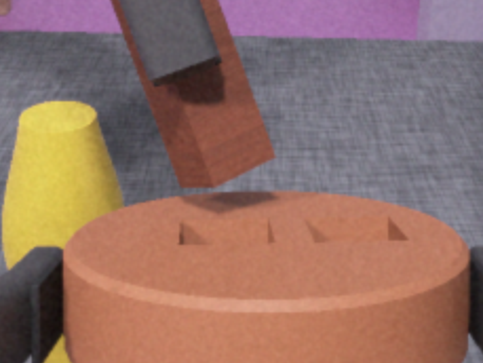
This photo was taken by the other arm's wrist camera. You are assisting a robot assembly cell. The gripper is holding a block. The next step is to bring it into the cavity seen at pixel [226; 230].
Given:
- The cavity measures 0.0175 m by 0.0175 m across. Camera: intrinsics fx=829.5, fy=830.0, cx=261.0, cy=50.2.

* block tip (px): [227, 172]
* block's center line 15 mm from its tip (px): [202, 105]
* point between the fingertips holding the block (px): [189, 70]
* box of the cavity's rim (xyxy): [178, 218, 275, 245]
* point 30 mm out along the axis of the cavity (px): [225, 73]
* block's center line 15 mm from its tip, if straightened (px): [227, 100]
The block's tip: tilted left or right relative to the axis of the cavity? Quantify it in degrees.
20° right
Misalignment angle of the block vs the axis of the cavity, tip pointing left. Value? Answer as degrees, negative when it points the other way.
-20
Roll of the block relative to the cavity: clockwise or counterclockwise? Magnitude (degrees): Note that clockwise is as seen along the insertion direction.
29° counterclockwise
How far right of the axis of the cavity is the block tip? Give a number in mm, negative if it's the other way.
0.3
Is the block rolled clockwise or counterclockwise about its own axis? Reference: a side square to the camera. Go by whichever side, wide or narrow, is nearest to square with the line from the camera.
counterclockwise
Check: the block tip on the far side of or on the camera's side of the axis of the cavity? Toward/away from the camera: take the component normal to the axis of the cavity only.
far side
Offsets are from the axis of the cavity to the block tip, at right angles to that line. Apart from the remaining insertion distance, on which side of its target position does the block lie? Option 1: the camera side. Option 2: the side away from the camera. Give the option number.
2
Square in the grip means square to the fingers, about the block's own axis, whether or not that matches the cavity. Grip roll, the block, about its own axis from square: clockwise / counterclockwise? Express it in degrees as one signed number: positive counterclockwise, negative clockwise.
29
